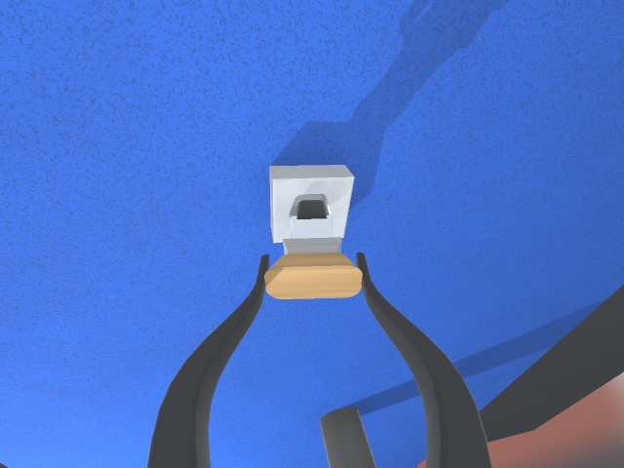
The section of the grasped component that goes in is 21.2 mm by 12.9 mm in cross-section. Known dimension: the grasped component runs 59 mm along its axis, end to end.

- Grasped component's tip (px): (311, 207)
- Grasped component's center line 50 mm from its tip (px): (313, 267)
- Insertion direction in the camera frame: [-0.21, -0.59, 0.78]
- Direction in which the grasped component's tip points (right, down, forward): [-0.01, -0.60, 0.80]
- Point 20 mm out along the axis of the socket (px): (318, 226)
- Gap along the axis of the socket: 1.9 mm
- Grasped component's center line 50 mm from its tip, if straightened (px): (336, 265)
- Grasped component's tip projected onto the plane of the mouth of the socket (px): (310, 206)
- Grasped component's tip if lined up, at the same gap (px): (311, 208)
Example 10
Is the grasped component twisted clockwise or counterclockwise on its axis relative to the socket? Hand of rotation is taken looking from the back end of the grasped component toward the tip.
Counterclockwise
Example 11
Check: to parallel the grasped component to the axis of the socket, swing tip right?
No
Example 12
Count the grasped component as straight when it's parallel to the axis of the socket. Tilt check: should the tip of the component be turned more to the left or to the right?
left
